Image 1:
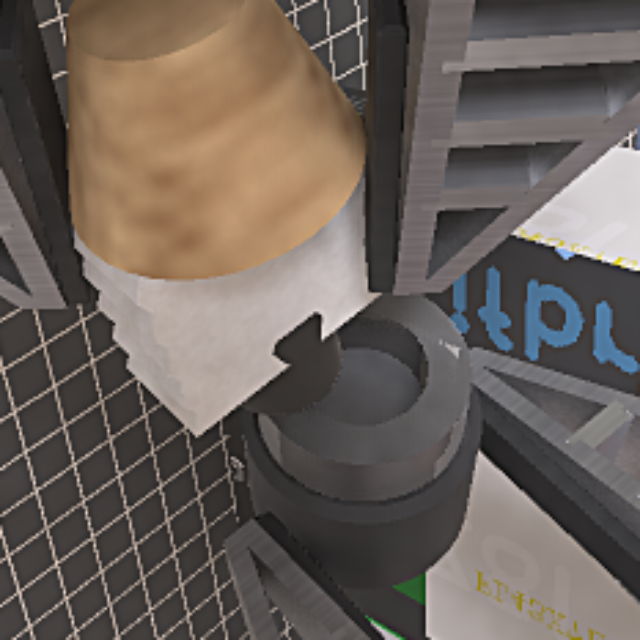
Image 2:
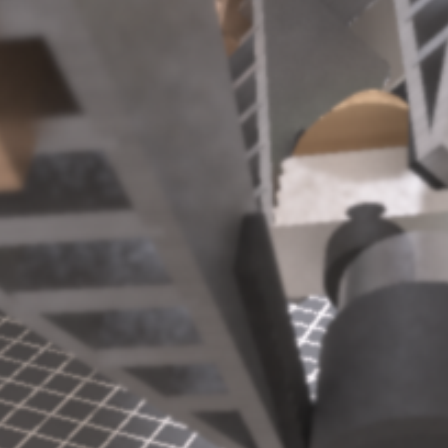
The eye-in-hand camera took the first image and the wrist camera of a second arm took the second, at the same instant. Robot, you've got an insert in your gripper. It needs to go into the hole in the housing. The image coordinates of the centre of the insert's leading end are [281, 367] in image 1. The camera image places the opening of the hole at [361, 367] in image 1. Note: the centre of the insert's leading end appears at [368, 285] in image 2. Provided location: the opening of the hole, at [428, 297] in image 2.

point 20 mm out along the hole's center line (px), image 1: [365, 223]
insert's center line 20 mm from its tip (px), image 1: [222, 192]
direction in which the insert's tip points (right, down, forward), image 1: [0.28, 0.68, 0.68]
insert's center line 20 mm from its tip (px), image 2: [371, 193]
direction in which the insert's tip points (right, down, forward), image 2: [-0.04, 0.67, -0.74]
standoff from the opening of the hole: 4.4 mm
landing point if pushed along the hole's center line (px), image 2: [366, 315]
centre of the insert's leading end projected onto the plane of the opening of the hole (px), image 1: [283, 394]

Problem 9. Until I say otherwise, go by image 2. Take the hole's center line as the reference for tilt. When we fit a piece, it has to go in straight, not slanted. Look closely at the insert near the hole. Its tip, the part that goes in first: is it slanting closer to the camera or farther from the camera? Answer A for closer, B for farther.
A

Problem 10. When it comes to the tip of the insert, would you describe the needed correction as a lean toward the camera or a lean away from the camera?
Away

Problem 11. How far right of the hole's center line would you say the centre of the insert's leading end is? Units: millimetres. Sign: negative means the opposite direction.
-6.3

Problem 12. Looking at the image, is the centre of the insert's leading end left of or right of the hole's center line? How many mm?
6.3 mm left

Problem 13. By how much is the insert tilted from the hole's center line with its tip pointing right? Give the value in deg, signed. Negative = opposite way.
1

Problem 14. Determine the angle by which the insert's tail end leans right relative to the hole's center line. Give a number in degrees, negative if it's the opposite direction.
-1

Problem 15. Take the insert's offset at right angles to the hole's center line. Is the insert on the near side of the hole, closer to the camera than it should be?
No

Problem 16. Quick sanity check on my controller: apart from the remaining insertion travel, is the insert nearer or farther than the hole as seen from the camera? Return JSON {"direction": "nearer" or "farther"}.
{"direction": "farther"}

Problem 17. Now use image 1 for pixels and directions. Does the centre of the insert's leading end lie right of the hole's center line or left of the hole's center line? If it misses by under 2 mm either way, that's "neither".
left
